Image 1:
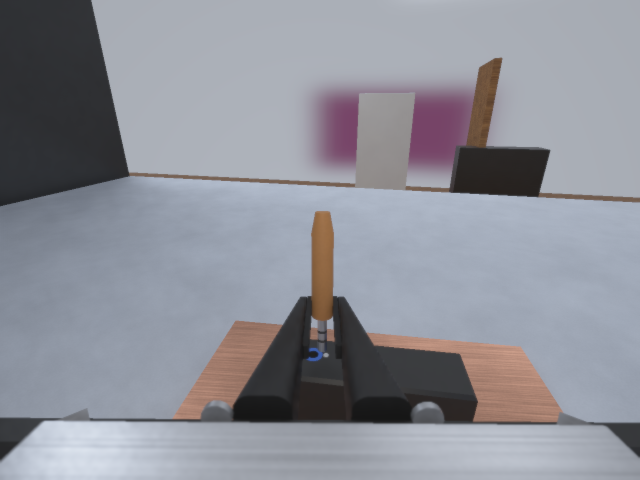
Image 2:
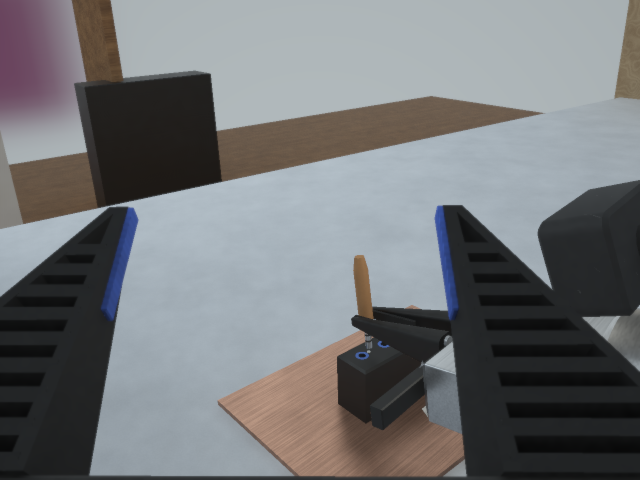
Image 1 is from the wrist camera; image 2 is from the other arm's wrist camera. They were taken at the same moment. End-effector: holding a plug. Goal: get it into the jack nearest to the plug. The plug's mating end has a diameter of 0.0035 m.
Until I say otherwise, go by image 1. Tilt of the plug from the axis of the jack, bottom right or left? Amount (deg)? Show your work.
Bottom at (322, 350)
50 mm back along its center line: (322, 214)
If it were straight, that would be at (322, 219)
The difference has a component of 0.0 px right
At about 3.18 px/mm, that's 0.0 / 3.18 = 0.0 mm
Its tail end leans asin(0.0 / 50) = 0° that way
Answer: 0 deg
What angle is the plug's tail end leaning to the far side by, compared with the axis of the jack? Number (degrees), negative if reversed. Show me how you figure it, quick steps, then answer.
If it were straight, the plug would be seen about 49° from end-on
It's seen about 56° from end-on
Its tail end leans 56 - 49 = 7° to the far side, so its bottom points to the near side
Answer: +7
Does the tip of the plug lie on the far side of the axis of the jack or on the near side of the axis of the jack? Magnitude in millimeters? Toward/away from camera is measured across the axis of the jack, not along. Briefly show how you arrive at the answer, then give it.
Image 1: bottom at (322, 350), jack at (313, 354)
Image 2: bottom at (369, 348), jack at (362, 355)
Let g be the gap along the axis, d the offset away from image 1's camera, and s the offset to the right in image 1
s ≈ 3.3 mm
In image 1 it looks 1.4 mm out along the axis: 0.75 g + 0.66 d - 0.01 s = 1.4
In image 2 it looks 3.8 mm across the axis (right is positive): -0.78 d + 0.62 s = 3.8
Solving: g = 3.9 mm, d = -2.2 mm
Answer: Near side, 2.2 mm
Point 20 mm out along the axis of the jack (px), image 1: (312, 309)
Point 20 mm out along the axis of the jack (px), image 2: (361, 322)
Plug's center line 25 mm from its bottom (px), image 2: (364, 304)
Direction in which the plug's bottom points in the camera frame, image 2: [0.12, 0.94, 0.30]
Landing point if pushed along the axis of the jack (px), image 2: (369, 354)
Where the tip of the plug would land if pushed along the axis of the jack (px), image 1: (322, 358)
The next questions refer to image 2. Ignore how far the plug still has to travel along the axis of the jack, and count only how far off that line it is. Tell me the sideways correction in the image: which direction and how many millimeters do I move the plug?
Left, 3.8 mm
